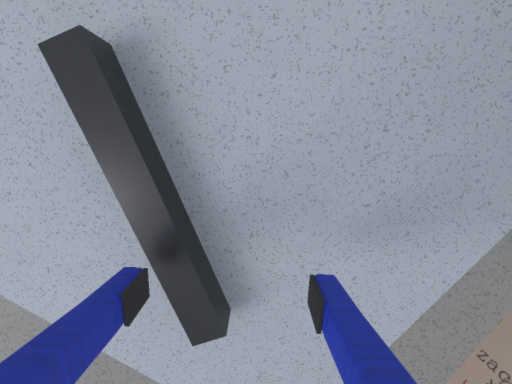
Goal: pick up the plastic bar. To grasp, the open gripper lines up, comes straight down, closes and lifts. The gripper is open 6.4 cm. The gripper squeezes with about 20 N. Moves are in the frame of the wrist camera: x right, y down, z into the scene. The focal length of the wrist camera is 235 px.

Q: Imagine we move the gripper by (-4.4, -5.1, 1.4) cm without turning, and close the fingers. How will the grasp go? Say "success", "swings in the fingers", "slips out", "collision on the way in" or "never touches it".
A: success

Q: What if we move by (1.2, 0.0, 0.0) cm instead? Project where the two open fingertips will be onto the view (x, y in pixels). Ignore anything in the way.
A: (179, 282) and (338, 288)
